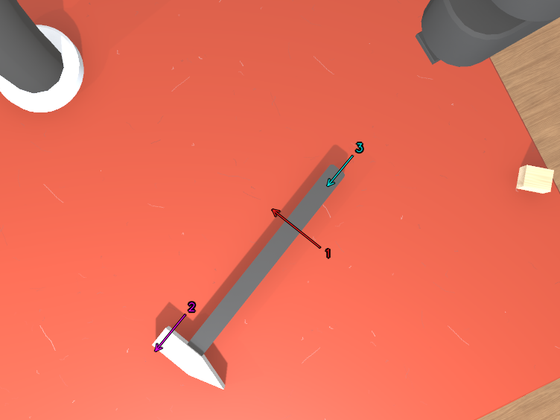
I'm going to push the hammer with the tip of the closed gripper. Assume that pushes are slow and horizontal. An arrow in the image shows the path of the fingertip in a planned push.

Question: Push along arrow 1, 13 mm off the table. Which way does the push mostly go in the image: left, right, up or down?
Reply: left

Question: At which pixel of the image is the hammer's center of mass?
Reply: (199, 340)

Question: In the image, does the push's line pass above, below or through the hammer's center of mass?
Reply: Above it

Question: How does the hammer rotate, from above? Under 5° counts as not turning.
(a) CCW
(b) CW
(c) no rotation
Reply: a
